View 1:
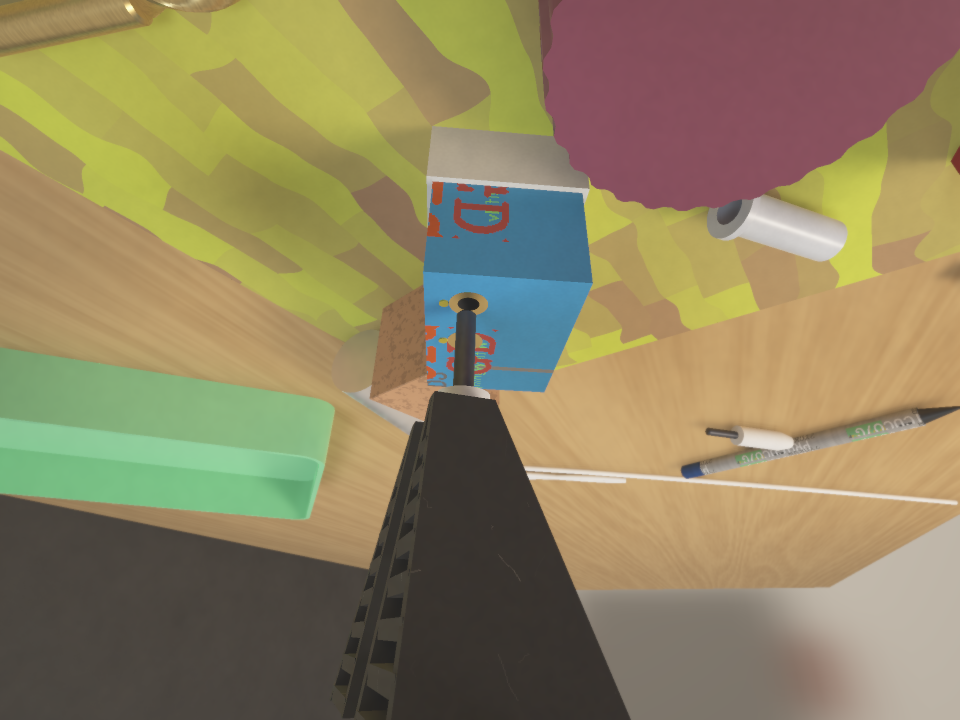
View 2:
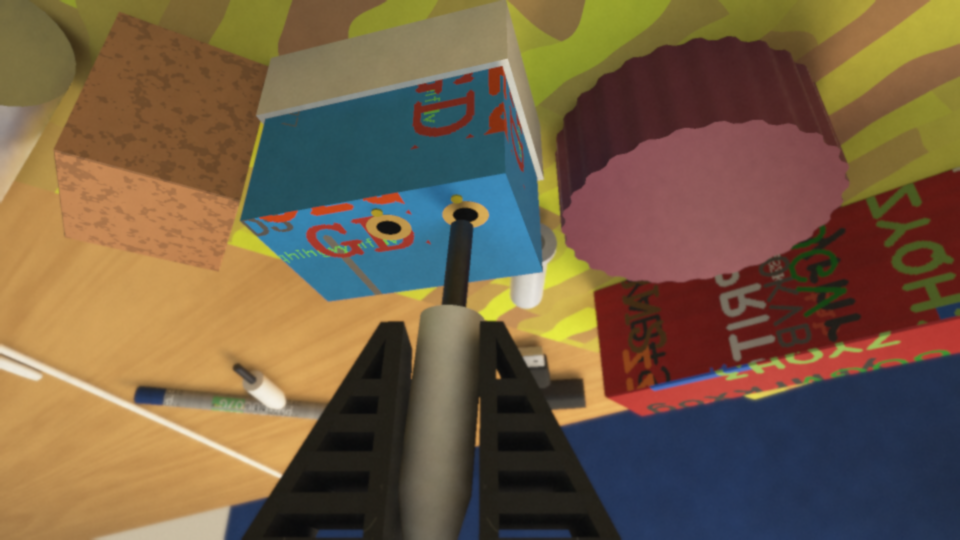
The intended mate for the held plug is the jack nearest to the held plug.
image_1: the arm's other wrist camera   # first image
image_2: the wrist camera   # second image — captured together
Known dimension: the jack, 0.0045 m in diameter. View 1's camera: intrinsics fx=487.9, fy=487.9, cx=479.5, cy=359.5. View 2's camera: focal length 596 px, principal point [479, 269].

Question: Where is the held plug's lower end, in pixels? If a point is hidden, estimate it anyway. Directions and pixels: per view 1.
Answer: [466, 313]
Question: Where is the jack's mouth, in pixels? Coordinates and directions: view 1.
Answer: [468, 304]
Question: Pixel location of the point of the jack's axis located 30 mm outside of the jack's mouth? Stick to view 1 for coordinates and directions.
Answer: [462, 444]
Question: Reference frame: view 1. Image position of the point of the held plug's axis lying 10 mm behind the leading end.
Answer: [464, 357]
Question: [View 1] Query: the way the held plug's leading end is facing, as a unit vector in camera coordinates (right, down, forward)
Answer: [0.03, -0.90, 0.43]
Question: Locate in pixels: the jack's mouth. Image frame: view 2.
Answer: [465, 214]
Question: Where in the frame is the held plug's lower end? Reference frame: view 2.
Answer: [462, 223]
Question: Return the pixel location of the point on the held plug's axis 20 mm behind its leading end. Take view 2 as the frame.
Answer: [451, 330]
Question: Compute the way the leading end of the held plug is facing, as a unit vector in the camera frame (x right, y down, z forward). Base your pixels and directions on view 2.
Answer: [0.07, -0.87, 0.48]
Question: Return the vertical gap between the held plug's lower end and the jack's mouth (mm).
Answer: 2
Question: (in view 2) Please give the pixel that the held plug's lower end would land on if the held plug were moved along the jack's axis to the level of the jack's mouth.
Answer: [462, 214]
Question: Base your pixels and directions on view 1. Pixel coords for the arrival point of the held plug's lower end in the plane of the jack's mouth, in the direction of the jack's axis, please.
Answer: [466, 305]
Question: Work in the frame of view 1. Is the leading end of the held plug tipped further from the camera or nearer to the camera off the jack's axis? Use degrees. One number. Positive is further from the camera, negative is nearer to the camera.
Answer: -4
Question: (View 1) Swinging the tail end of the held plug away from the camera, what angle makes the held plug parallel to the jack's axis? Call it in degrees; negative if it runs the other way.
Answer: -4
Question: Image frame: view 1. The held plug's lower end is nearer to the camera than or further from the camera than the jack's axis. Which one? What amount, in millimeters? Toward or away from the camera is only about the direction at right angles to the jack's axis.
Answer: 0 mm
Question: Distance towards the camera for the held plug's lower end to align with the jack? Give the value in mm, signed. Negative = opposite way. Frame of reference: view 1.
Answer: 0
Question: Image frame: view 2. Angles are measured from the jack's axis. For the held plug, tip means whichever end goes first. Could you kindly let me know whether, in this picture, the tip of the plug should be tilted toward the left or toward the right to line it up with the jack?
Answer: The tip should be tilted toward the left.
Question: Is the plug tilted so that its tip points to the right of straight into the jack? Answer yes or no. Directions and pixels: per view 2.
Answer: yes
